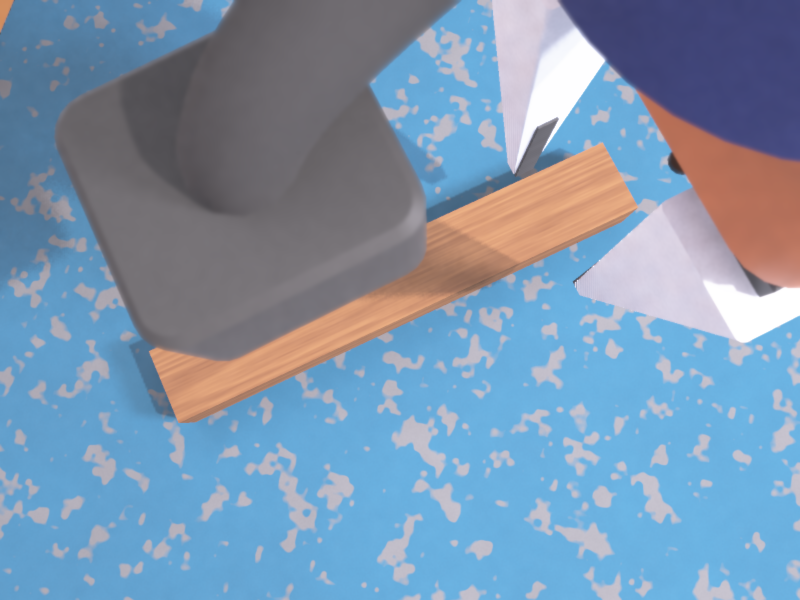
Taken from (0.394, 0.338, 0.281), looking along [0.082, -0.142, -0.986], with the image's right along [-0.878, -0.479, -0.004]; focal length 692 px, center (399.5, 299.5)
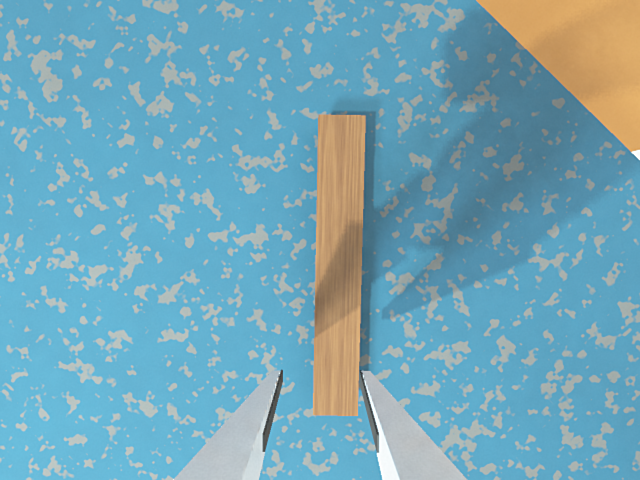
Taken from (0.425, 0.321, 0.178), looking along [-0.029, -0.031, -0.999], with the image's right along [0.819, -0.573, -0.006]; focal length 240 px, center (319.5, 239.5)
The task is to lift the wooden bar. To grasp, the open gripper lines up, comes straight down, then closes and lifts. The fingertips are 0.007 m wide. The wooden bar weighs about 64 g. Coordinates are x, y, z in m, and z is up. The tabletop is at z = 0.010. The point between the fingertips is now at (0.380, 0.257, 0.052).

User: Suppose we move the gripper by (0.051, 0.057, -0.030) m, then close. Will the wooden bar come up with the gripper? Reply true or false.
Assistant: true

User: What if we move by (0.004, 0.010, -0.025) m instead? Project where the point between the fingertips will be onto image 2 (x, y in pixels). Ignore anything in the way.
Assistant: (318, 336)
